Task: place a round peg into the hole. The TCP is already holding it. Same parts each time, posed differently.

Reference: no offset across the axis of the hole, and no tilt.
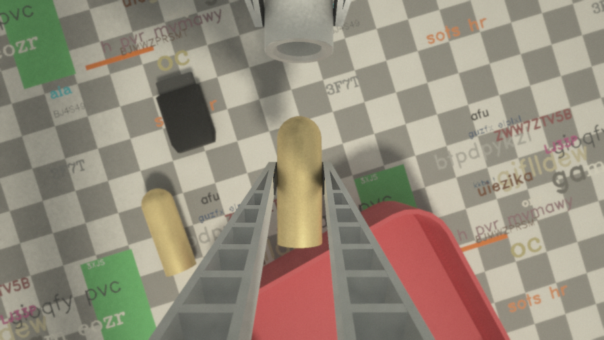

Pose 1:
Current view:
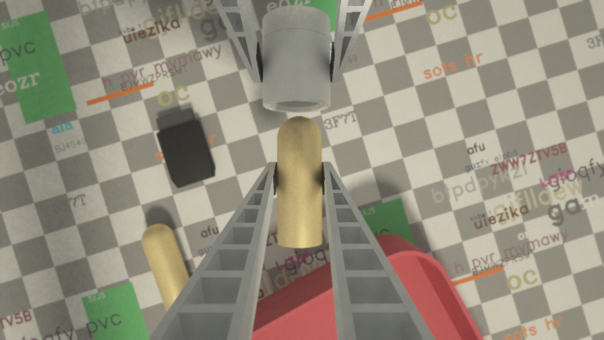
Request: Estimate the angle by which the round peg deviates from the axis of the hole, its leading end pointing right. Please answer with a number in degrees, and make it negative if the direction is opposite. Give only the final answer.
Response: 0
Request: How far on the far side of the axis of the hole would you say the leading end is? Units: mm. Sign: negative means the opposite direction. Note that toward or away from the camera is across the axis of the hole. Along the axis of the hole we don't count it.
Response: -3
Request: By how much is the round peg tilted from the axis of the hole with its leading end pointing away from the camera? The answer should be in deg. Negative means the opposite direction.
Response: 0

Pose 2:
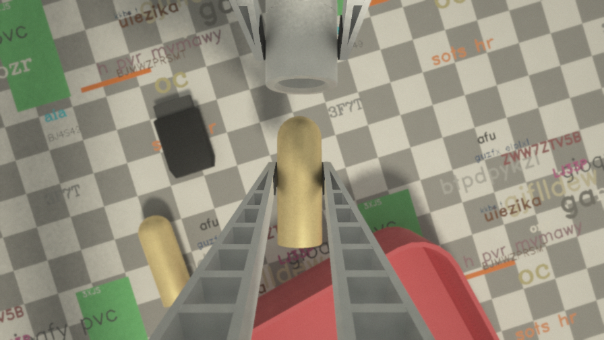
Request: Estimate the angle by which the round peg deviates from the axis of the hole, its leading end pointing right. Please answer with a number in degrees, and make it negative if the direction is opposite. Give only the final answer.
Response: 0
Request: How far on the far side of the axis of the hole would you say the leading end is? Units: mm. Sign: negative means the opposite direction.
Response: +6
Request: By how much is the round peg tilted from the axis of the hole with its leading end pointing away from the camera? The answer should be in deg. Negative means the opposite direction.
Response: 0

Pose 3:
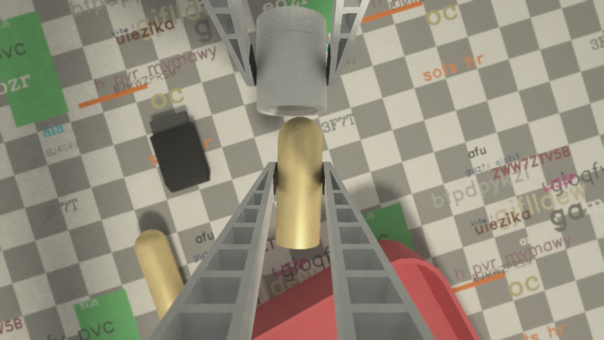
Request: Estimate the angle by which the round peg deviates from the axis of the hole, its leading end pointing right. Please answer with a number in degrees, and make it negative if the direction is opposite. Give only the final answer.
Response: +2
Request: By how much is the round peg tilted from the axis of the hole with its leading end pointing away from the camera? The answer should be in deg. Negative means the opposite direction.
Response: -5

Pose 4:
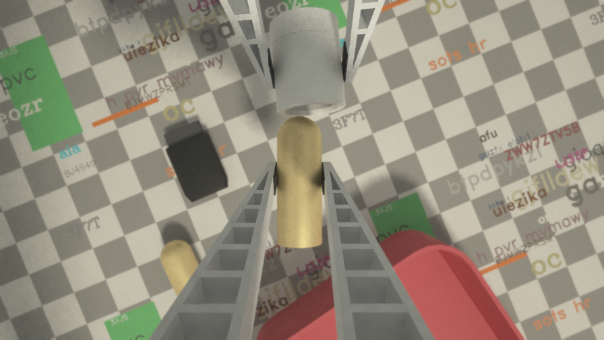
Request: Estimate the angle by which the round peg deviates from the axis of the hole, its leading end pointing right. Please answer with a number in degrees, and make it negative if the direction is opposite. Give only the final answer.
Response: +5
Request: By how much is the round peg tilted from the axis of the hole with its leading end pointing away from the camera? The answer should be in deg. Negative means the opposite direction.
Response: 0

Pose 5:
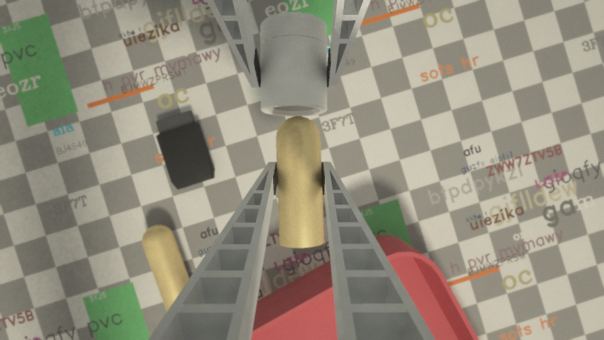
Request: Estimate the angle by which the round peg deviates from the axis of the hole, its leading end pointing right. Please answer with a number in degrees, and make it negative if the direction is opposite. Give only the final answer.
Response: -2
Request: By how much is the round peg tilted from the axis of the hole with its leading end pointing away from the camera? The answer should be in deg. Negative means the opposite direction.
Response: 0

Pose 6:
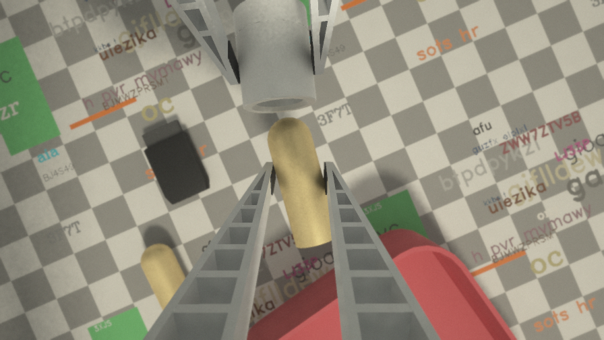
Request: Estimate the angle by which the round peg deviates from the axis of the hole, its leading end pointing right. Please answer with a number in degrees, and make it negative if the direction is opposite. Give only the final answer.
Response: -9
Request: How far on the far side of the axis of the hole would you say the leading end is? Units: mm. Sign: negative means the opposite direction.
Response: +8

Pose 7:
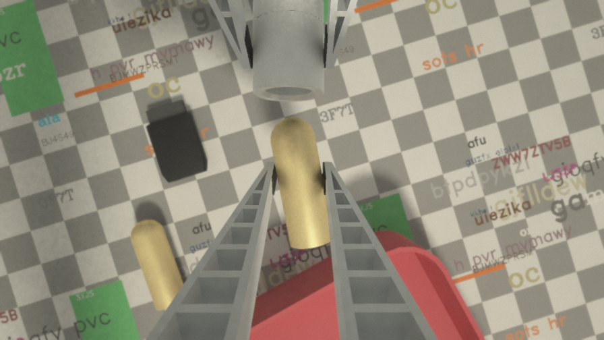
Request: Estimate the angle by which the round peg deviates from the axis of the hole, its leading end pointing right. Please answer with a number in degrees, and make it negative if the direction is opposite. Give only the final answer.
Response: -11
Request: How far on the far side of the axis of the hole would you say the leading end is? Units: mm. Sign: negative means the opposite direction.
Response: +2
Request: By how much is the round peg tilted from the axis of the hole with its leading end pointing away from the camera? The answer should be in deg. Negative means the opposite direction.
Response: -5
